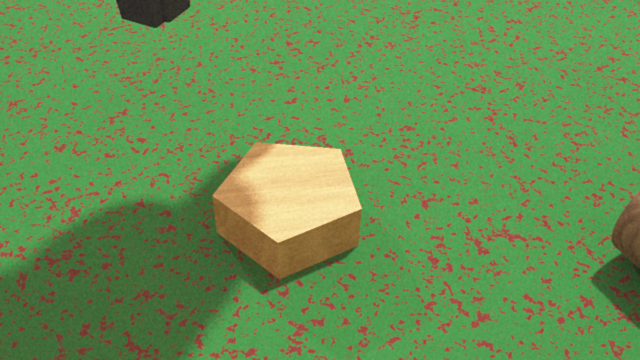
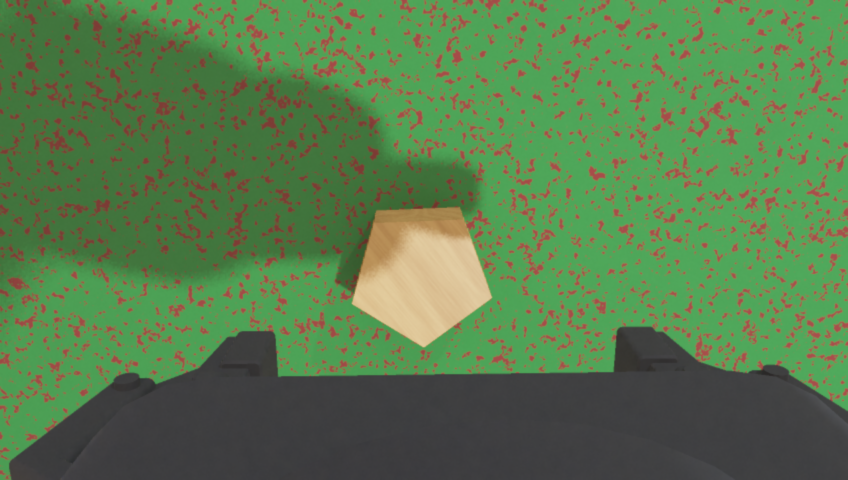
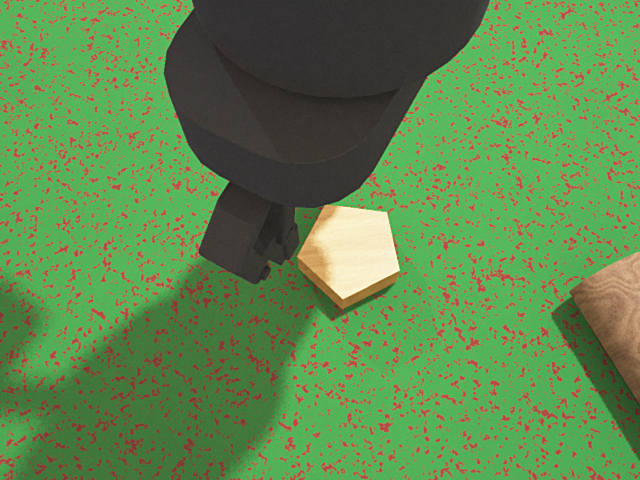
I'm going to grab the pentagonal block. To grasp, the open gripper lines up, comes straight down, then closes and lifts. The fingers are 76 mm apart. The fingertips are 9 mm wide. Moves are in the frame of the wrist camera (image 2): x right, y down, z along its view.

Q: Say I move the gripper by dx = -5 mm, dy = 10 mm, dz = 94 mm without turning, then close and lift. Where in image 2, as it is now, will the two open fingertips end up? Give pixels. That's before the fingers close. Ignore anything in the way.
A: (317, 338) and (528, 336)

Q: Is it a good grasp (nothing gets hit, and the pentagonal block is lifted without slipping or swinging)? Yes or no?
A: No

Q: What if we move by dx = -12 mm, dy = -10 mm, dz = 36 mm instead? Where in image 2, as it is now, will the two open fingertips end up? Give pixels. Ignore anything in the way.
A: (259, 296) and (534, 293)

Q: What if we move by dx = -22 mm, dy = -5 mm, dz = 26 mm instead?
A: (213, 319) and (503, 315)

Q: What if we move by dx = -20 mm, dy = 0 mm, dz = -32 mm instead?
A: (127, 384) and (552, 378)

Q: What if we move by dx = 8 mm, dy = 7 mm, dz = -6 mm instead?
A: (308, 391) and (657, 386)
